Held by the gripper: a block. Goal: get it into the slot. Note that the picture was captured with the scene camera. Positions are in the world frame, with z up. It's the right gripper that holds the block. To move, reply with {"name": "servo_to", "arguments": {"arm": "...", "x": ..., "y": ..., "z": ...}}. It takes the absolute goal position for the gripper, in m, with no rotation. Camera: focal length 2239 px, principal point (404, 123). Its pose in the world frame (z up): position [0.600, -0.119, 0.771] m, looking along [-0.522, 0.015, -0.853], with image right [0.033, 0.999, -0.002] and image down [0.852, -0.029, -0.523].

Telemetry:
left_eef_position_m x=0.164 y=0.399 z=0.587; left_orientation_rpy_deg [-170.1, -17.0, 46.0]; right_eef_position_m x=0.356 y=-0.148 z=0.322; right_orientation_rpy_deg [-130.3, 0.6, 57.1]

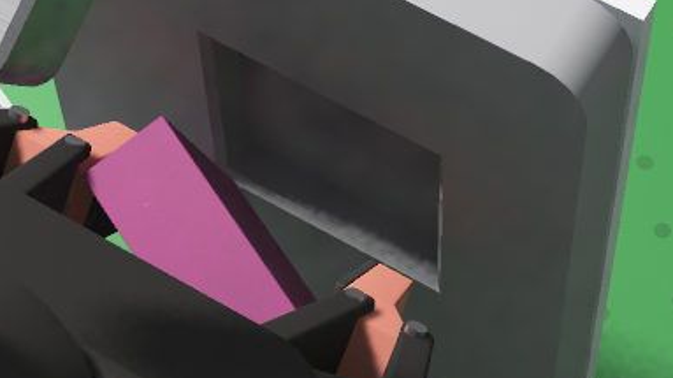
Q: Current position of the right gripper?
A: x=0.356 y=-0.148 z=0.322
